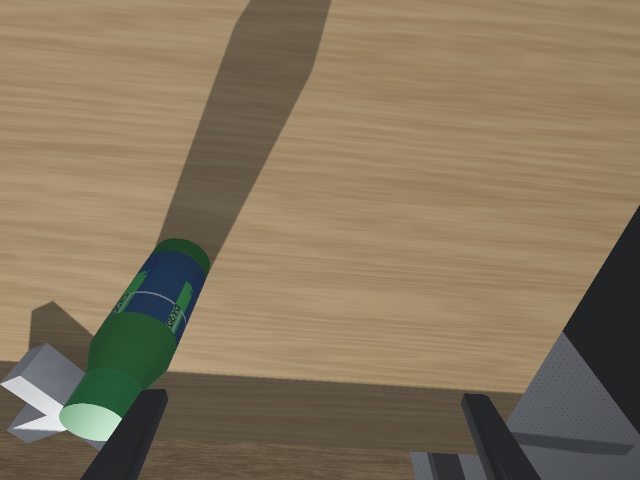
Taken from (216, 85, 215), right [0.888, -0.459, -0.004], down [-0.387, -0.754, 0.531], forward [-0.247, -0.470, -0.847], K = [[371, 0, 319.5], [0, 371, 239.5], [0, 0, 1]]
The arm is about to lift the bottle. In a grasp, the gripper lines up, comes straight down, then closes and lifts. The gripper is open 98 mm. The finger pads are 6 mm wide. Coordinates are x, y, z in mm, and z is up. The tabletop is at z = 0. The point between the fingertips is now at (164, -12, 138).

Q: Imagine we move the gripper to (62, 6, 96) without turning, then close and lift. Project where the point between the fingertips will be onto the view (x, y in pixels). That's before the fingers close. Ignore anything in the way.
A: (108, 358)

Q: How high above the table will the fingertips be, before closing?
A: 96 mm

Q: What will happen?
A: It slips out as the fingers close.

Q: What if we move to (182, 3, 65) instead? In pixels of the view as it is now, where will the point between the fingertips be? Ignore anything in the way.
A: (336, 229)

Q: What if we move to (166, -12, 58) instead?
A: (320, 256)

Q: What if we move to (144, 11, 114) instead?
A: (239, 320)

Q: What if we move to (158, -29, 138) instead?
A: (321, 427)
